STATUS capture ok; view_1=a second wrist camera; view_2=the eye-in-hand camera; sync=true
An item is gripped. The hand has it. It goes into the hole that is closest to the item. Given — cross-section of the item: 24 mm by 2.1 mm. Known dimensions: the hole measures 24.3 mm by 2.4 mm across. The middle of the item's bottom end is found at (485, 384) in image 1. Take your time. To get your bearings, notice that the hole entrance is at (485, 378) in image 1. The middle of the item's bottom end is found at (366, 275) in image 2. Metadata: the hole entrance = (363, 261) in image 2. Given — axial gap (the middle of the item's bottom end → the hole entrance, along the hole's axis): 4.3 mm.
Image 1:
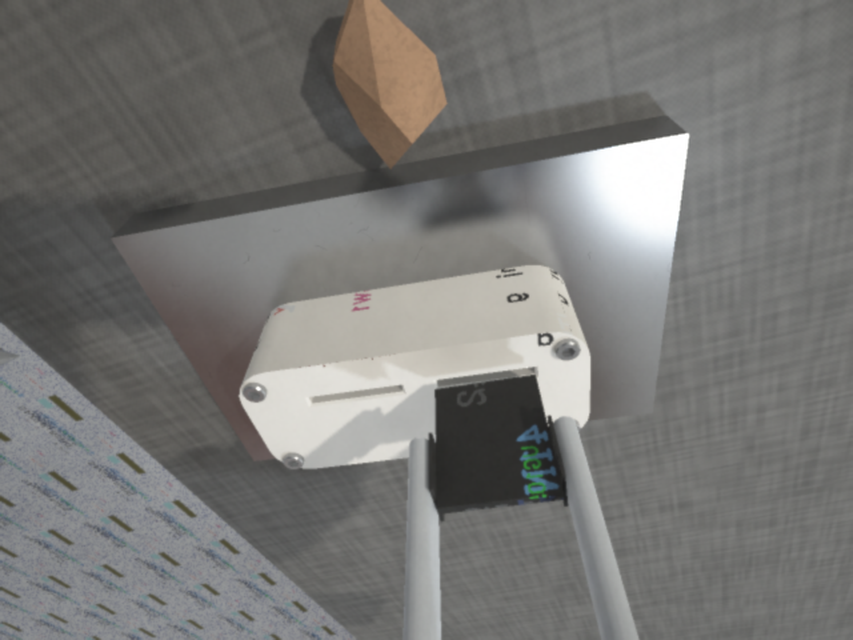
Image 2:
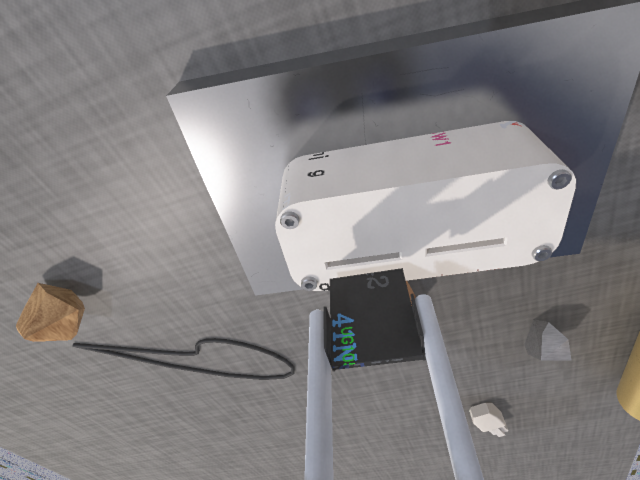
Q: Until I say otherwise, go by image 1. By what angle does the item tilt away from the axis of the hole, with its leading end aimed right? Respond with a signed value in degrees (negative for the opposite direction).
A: 0
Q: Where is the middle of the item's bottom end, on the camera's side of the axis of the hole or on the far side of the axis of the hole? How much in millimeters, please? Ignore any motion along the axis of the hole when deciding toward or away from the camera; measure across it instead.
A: Camera's side, 2.4 mm
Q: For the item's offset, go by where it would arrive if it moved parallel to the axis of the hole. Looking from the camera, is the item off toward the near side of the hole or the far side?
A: Near side
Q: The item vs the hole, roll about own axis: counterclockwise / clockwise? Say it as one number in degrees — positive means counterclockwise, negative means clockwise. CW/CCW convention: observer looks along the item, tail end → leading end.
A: +1
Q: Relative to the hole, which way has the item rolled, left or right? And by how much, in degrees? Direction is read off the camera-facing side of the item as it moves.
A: Left, 1 deg
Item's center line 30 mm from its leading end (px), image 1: (499, 495)
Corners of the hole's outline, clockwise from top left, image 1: (436, 381), (535, 368), (535, 375), (438, 388)
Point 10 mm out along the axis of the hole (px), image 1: (489, 409)
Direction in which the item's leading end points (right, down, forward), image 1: [0.00, -0.63, 0.78]
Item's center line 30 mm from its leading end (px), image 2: (376, 356)
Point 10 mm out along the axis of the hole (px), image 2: (365, 283)
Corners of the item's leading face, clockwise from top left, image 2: (329, 278), (402, 267), (403, 272), (330, 282)
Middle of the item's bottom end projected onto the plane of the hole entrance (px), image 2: (364, 266)
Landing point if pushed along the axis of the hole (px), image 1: (483, 371)
